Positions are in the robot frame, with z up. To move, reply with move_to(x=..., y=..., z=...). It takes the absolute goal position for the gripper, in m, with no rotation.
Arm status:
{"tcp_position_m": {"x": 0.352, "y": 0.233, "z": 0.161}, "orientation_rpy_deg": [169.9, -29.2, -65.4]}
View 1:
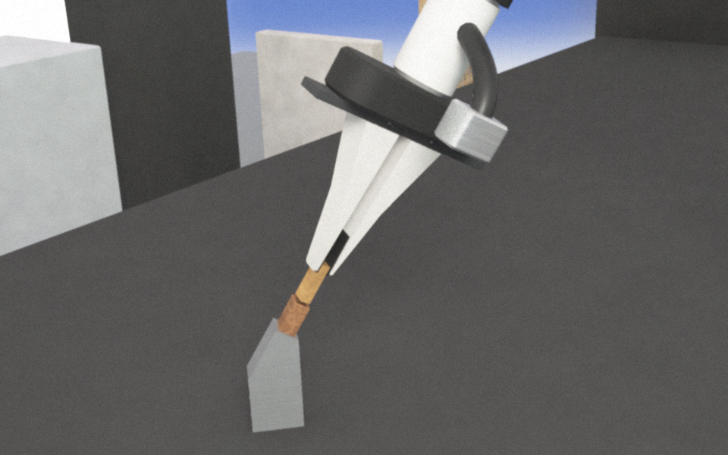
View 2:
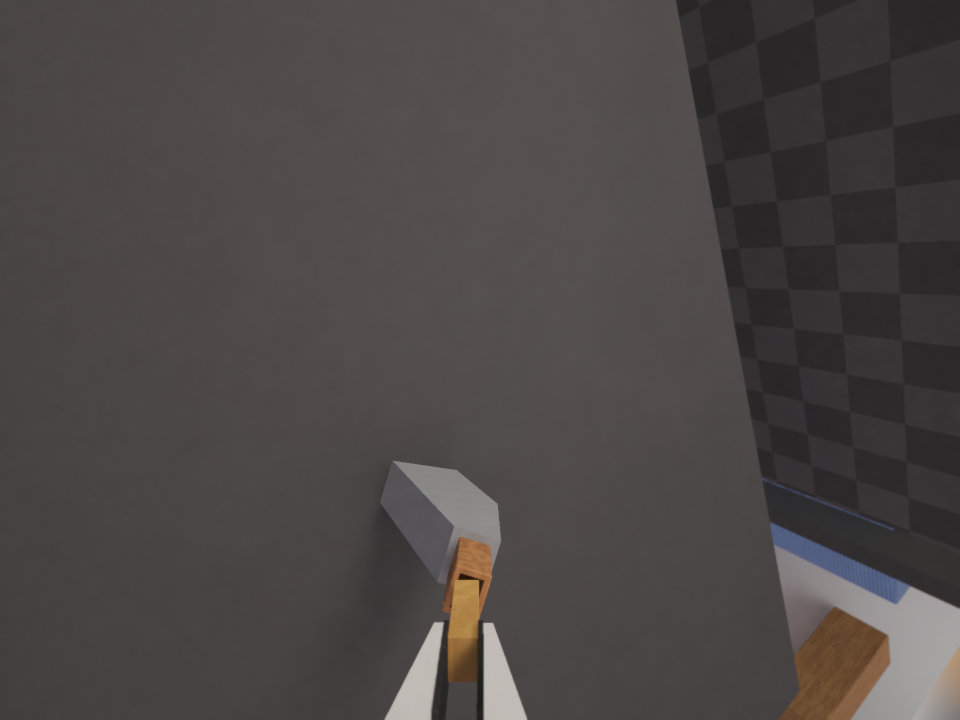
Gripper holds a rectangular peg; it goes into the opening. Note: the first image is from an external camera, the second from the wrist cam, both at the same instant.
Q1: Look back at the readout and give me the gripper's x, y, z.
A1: {"x": 0.352, "y": 0.233, "z": 0.161}

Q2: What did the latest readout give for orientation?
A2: [169.9, -29.2, -65.4]

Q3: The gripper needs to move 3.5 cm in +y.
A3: move_to(x=0.352, y=0.268, z=0.161)
